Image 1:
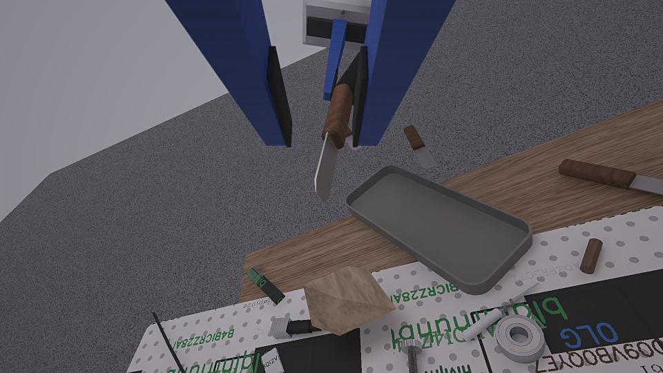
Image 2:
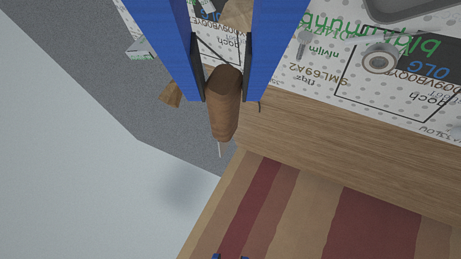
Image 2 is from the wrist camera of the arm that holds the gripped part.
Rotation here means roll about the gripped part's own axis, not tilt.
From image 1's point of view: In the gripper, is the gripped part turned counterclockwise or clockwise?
counterclockwise
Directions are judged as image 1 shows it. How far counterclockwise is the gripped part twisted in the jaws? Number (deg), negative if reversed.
+28
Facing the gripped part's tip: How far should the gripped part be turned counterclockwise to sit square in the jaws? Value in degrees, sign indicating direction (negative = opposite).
-28
